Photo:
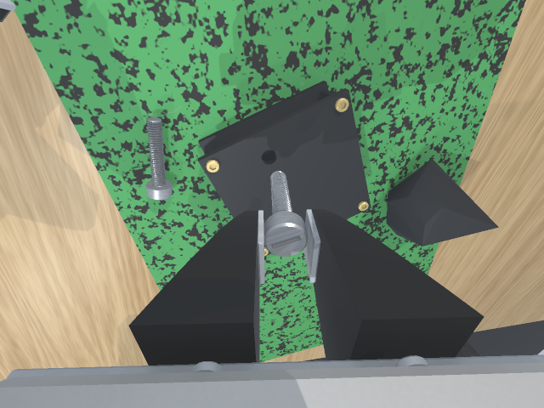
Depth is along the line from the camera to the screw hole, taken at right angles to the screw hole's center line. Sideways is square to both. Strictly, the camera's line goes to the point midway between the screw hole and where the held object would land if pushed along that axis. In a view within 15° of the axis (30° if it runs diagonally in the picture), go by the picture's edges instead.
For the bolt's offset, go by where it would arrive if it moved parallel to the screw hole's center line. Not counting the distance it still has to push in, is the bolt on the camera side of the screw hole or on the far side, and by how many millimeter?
On the far side, 3 mm.
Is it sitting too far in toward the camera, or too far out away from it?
Too far out away from it
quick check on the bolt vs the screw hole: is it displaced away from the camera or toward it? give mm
away from the camera, 3 mm
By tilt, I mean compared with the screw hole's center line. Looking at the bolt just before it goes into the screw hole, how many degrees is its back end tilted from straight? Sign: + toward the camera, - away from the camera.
+5.5°
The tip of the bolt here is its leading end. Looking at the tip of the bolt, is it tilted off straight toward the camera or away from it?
Away
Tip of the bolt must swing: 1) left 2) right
1
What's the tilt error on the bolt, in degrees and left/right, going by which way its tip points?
9.8° right
